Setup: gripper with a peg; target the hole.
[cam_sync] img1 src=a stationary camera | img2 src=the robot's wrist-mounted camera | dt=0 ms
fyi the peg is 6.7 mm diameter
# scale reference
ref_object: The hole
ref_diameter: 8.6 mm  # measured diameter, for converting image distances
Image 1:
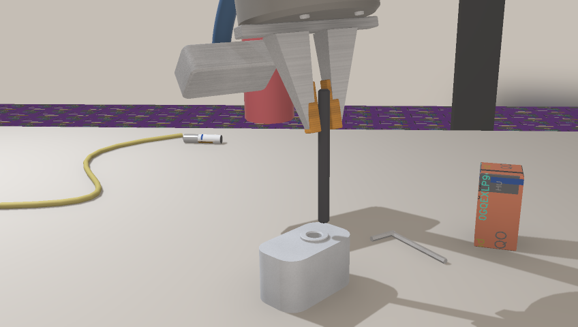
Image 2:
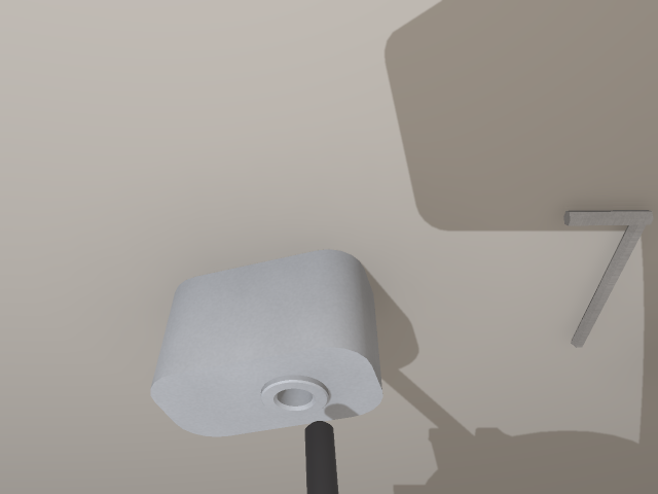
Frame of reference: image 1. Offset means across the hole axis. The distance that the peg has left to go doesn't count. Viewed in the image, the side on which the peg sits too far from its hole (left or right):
Right
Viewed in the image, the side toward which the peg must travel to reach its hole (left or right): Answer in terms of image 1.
Left
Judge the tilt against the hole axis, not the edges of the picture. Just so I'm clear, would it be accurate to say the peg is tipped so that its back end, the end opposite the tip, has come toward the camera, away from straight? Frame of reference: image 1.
No
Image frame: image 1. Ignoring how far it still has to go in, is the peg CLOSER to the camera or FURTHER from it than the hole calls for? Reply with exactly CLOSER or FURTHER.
FURTHER
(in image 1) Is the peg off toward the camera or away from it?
away
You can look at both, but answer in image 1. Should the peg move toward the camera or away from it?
toward
